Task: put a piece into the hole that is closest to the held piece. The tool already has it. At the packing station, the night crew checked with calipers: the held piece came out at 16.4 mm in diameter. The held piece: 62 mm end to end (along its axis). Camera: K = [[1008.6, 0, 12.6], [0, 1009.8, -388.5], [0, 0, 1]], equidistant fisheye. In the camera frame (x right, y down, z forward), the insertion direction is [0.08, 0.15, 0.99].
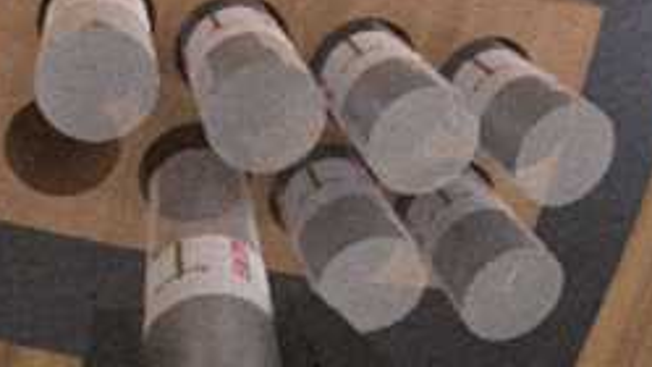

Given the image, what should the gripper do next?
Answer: Tilt the piece's back end 3.7° right, pivoting on its tip. Then guide it straight in.

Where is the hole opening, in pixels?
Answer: (195, 173)

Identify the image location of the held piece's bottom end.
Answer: (198, 189)

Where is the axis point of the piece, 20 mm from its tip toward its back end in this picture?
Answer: (203, 246)

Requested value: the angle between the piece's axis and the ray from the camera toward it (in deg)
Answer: 26.7

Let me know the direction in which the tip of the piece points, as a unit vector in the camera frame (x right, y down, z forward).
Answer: [0.13, 0.11, 0.99]

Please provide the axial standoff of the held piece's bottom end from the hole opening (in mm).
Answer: 4.5

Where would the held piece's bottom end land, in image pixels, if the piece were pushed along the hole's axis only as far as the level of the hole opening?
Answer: (196, 179)

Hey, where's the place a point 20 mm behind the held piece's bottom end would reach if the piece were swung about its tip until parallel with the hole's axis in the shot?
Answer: (210, 241)
